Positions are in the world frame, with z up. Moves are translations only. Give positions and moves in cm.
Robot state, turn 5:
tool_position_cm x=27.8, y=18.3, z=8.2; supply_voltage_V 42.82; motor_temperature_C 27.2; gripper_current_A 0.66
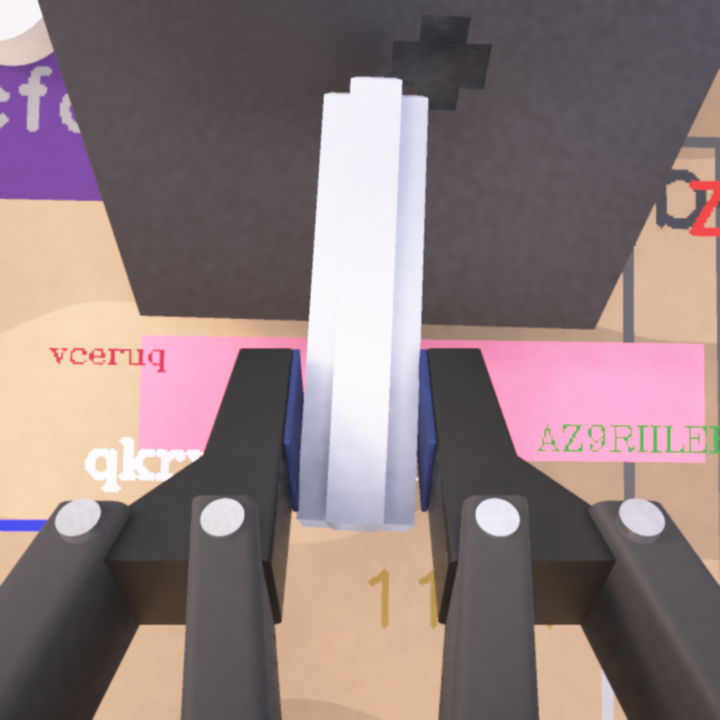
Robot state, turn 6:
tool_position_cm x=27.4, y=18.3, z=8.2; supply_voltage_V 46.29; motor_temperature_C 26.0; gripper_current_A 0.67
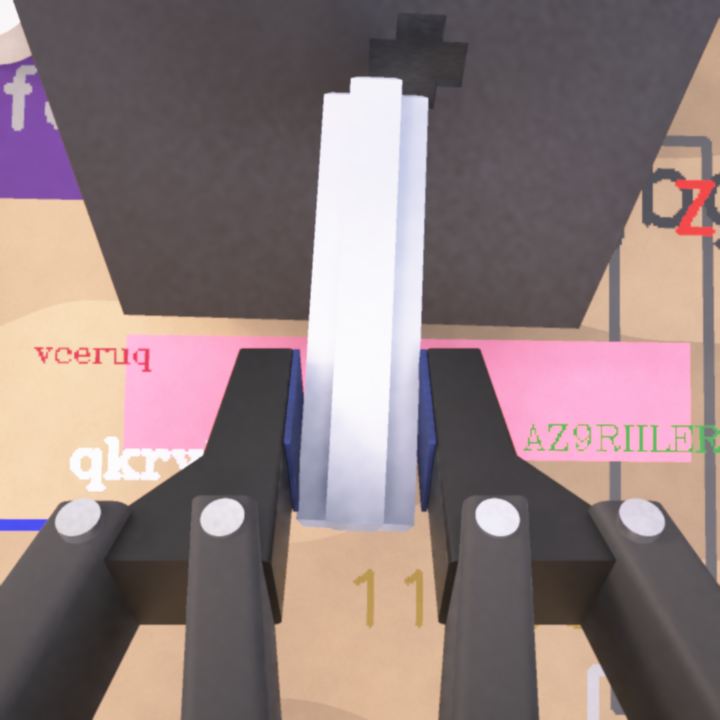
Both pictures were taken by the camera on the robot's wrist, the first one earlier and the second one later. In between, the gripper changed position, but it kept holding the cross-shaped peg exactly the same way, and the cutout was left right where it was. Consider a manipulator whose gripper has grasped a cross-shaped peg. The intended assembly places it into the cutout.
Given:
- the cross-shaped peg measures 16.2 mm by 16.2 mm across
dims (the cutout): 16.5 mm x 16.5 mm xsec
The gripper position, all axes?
x=27.4, y=18.3, z=8.2

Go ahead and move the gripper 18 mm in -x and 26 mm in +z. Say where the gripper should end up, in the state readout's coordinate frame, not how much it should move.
x=25.6, y=18.3, z=10.8
